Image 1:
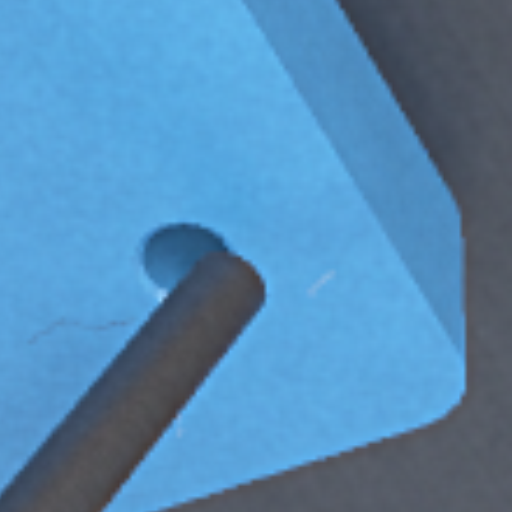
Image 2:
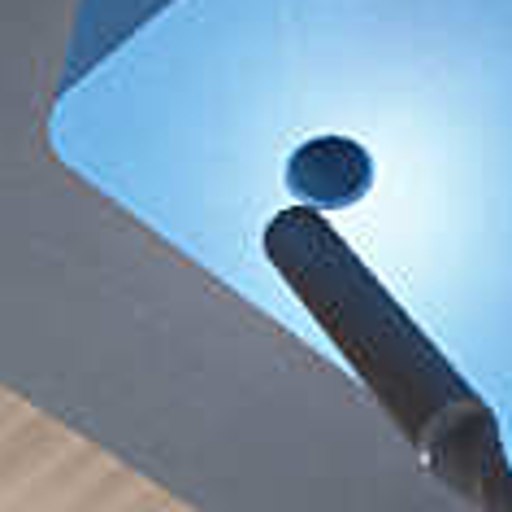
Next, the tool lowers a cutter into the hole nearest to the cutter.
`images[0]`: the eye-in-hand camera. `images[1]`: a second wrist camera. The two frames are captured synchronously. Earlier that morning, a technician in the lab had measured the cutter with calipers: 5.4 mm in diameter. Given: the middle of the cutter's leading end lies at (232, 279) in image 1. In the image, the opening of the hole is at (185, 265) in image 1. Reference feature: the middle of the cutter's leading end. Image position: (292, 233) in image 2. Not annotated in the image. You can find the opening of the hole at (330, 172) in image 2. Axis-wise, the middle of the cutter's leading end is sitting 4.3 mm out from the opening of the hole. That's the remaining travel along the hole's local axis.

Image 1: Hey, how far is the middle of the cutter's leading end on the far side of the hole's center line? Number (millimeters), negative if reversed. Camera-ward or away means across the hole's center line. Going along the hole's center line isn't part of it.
-2

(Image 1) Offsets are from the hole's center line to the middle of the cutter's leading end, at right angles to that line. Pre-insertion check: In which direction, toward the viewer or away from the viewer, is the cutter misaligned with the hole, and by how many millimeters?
Toward the viewer, 2 mm

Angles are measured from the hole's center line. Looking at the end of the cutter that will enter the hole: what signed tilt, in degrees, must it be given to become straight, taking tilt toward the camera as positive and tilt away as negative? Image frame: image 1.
-5°

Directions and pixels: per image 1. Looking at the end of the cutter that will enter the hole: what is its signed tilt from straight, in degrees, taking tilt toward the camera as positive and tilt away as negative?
5°
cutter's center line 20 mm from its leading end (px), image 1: (88, 456)
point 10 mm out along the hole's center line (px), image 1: (170, 349)
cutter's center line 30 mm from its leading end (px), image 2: (444, 419)
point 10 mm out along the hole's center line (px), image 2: (331, 243)
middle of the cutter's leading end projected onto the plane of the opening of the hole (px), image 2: (293, 203)
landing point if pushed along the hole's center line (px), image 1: (237, 244)
